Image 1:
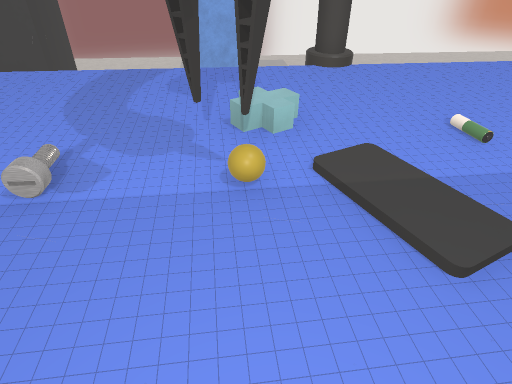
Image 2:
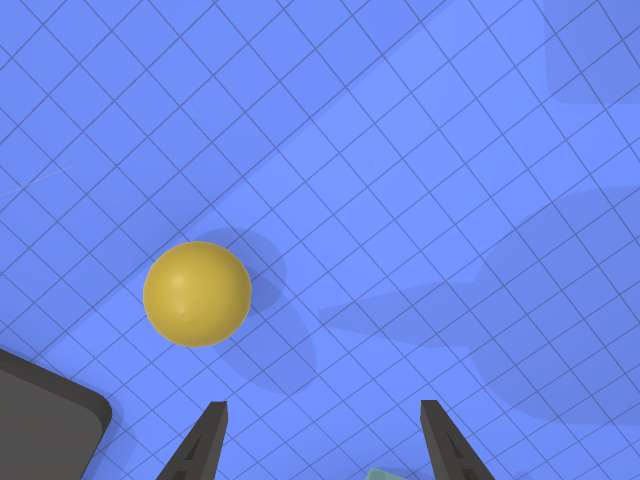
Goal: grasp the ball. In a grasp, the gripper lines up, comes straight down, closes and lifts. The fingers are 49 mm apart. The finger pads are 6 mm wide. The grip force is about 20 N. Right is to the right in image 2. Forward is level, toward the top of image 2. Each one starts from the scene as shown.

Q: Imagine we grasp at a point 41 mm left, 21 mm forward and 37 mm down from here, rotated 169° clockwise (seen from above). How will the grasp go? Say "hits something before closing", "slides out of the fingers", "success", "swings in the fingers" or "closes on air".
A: success

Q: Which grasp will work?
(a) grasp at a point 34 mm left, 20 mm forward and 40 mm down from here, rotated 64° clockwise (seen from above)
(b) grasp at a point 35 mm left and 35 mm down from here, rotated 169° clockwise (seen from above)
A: (a)

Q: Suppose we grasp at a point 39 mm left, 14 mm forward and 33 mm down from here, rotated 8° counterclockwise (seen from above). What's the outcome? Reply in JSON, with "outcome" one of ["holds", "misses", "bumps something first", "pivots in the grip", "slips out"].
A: {"outcome": "holds"}

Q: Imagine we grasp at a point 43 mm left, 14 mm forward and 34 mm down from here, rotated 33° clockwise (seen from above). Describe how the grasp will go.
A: It's held firmly, and lifts cleanly.
